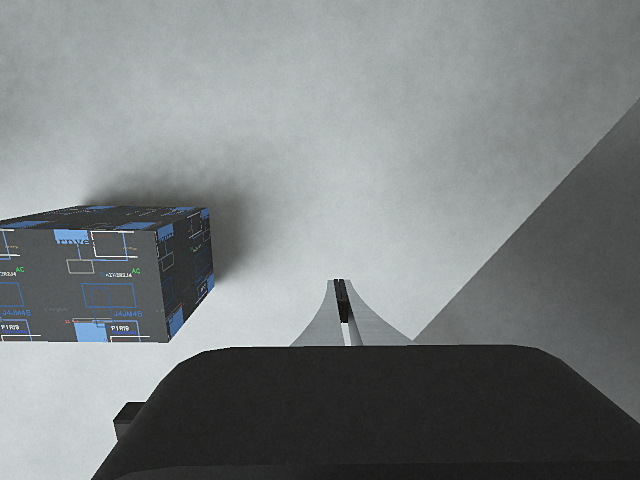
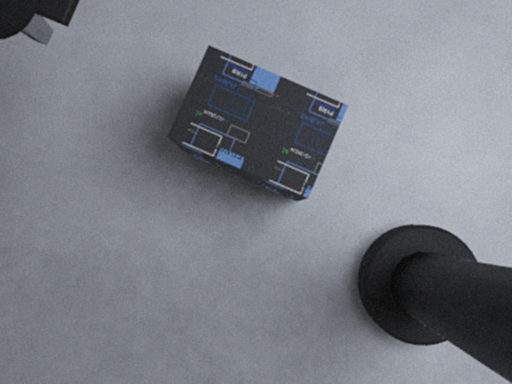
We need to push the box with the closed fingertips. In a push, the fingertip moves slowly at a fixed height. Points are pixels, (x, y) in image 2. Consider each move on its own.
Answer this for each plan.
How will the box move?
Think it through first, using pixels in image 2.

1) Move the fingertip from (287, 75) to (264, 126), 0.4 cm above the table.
Center of mass: (257, 132)
The line of the push goes through the center of mass.
That leaves almost no lever to turn it.
Answer: It slides along with almost no turn.

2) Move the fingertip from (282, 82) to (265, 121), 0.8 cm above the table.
Center of mass: (257, 132)
The line of the push goes through the center of mass.
That leaves almost no lever to turn it.
Answer: It slides along with almost no turn.

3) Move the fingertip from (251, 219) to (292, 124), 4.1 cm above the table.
Center of mass: (257, 132)
Looking along the push, its line passes 2.1 cm right of the center of mass.
Pushing on the right turns it counterclockwise.
Answer: It slides, and turns counterclockwise by about 35° (seen from above).

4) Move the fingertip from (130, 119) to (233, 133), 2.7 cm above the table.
Center of mass: (257, 132)
Looking along the push, its line passes 0.1 cm right of the center of mass.
That leaves almost no lever to turn it.
Answer: It slides along with almost no turn.

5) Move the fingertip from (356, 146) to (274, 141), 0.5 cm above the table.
Center of mass: (257, 132)
Looking along the push, its line passes 0.1 cm left of the center of mass.
That leaves almost no lever to turn it.
Answer: It slides along with almost no turn.

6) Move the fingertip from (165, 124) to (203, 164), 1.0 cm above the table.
Center of mass: (257, 132)
Looking along the push, its line passes 4.4 cm right of the center of mass.
Pushing on the right turns it counterclockwise.
Answer: It slides, and turns counterclockwise by about 25° (seen from above).

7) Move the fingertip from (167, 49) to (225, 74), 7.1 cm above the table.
Center of mass: (257, 132)
Looking along the push, its line passes 2.0 cm left of the center of mass.
Pushing on the left turns it clockwise.
Answer: It slides, and turns clockwise by about 5° (seen from above).

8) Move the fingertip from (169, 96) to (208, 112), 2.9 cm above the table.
Center of mass: (257, 132)
Looking along the push, its line passes 0.1 cm left of the center of mass.
That leaves almost no lever to turn it.
Answer: It slides along with almost no turn.
